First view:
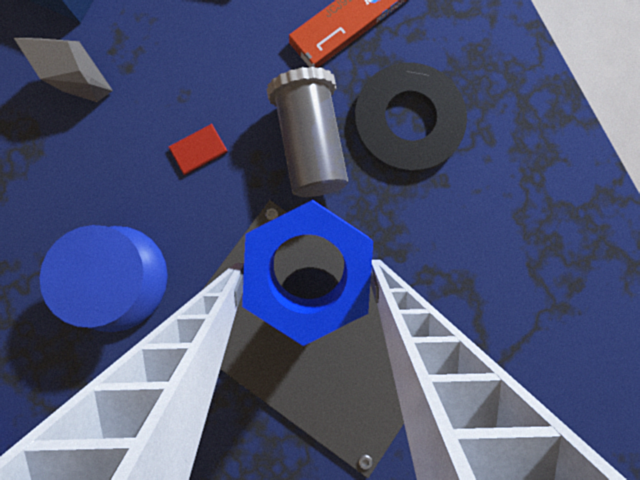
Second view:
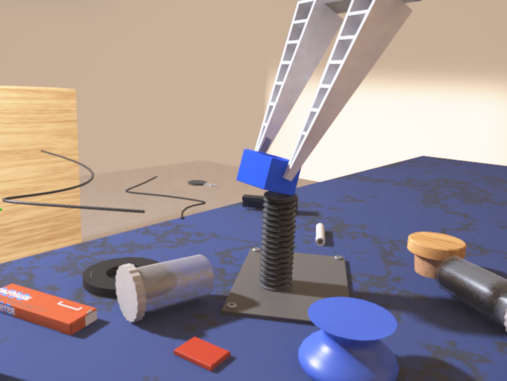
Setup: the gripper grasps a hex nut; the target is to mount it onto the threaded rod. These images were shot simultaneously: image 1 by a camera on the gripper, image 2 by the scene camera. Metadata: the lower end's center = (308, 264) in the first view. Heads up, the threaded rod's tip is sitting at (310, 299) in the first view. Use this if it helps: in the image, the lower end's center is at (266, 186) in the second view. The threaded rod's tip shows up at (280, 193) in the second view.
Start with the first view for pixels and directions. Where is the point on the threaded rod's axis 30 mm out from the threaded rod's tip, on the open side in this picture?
(310, 298)

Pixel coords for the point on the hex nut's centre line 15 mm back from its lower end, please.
(307, 271)

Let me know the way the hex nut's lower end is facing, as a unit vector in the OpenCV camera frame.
[-0.02, -0.08, 1.00]

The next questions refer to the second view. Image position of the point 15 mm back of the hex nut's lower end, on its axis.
(271, 164)

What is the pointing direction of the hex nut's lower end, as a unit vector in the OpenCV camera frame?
[-0.25, 0.96, 0.12]

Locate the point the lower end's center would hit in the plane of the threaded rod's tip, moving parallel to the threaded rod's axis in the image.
(265, 195)

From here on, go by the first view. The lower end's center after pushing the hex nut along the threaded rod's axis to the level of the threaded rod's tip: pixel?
(308, 265)

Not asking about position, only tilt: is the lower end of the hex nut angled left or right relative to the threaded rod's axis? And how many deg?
1.0° right

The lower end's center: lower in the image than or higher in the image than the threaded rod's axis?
higher

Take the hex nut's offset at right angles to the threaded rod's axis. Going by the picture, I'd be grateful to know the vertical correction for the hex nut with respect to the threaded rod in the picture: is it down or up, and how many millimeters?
Down, 11.9 mm

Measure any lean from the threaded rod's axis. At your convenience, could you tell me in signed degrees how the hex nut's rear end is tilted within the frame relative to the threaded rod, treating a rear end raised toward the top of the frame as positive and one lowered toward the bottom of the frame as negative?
-12.8°

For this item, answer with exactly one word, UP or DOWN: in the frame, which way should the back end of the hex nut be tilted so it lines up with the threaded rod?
UP

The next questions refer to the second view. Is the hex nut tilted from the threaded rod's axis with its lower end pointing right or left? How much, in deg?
11.6° left

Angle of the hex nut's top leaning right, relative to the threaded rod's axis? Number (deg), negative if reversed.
11.6
